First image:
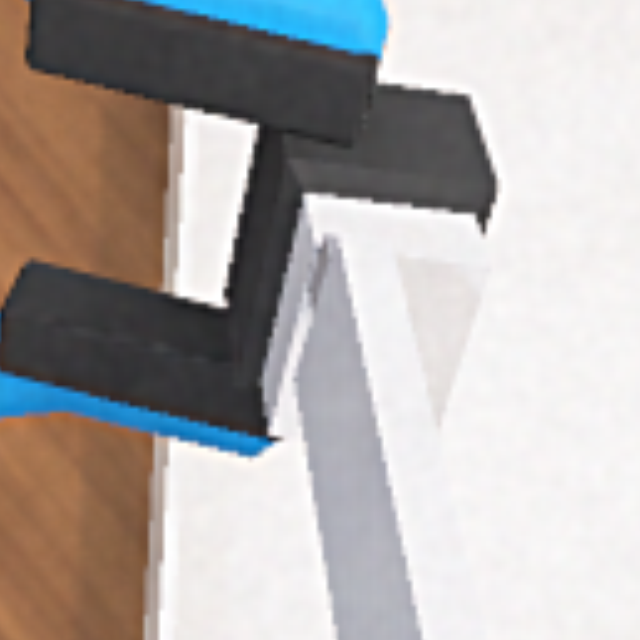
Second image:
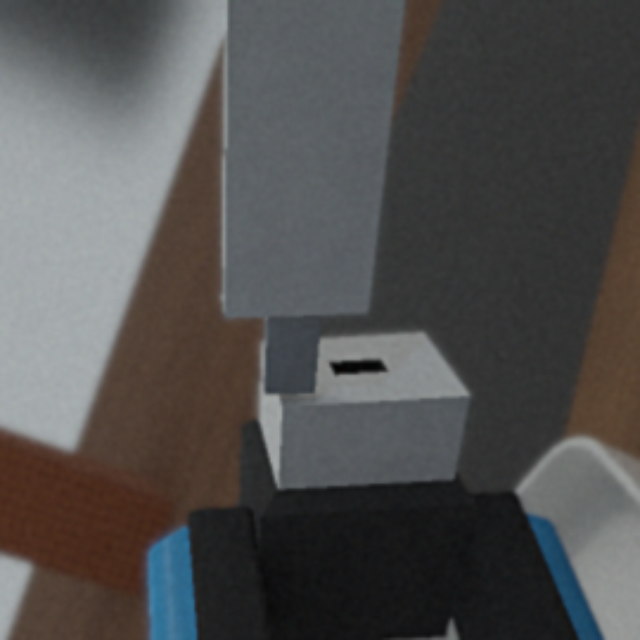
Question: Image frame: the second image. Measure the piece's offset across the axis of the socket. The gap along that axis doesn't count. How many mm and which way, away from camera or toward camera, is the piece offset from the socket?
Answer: 6.2 mm toward the camera.

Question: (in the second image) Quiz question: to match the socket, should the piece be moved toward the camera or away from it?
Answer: Away from it

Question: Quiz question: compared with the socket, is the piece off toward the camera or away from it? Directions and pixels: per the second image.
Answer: Toward it

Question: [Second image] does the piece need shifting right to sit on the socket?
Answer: yes

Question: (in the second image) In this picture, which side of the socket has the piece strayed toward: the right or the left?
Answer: It has strayed toward the left.

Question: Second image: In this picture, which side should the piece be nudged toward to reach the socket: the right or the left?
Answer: It should be nudged toward the right.
